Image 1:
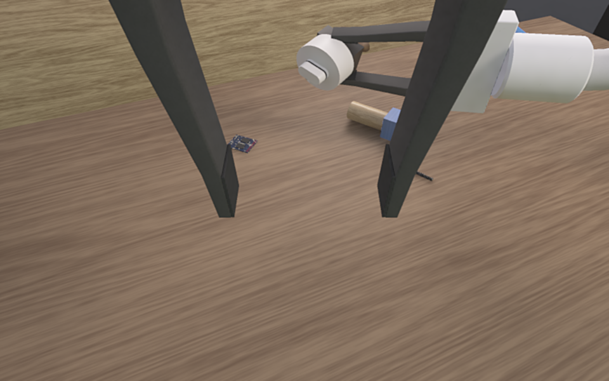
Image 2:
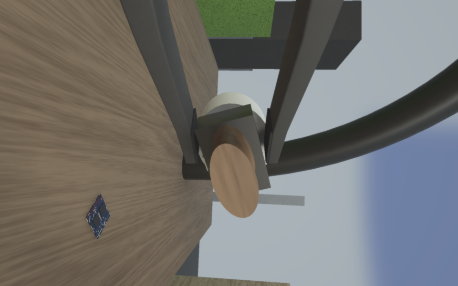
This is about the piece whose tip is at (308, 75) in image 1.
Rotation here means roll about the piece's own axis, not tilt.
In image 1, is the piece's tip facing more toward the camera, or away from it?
toward
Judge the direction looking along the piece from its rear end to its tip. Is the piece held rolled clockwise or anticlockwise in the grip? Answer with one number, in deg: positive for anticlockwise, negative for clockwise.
15
